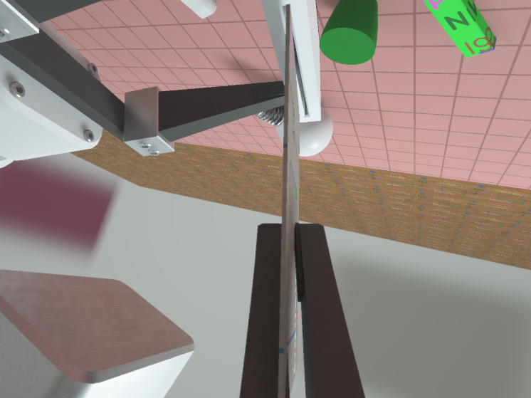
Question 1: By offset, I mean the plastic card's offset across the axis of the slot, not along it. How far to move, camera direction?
4.4 mm away from the camera.
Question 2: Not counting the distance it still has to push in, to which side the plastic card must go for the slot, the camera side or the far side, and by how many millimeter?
To the far side, 4.4 mm.
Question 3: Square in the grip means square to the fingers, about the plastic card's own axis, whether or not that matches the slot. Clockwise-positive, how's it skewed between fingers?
-8°
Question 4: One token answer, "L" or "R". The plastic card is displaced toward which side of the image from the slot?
L
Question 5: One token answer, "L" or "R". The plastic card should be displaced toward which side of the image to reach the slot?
R
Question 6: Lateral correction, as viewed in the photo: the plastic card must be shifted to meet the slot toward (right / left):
Right
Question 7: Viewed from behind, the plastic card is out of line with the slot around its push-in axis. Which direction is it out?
Clockwise
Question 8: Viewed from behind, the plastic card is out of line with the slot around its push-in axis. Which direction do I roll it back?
Counterclockwise
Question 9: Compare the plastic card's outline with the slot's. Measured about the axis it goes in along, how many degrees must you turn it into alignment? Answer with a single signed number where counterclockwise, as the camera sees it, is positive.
+4 degrees
